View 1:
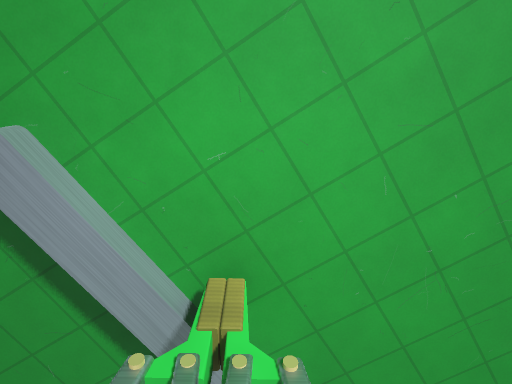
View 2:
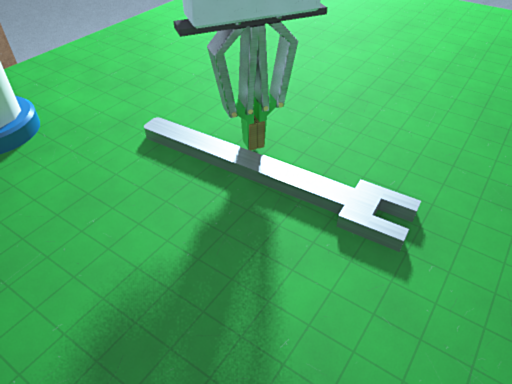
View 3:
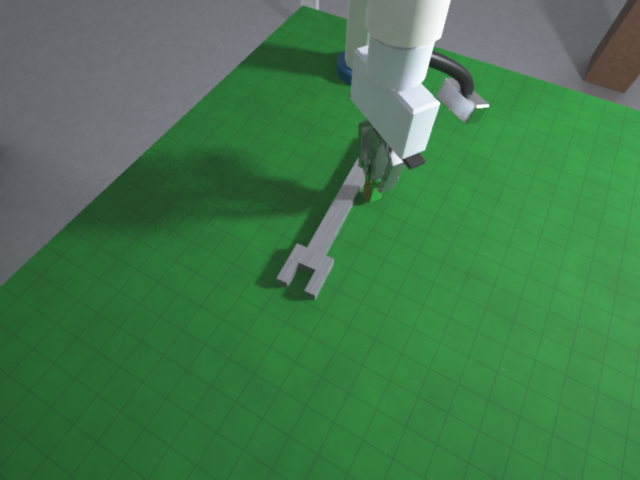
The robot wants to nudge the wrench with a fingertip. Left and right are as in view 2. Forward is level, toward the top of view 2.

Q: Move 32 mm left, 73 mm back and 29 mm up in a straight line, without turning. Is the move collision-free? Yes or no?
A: No
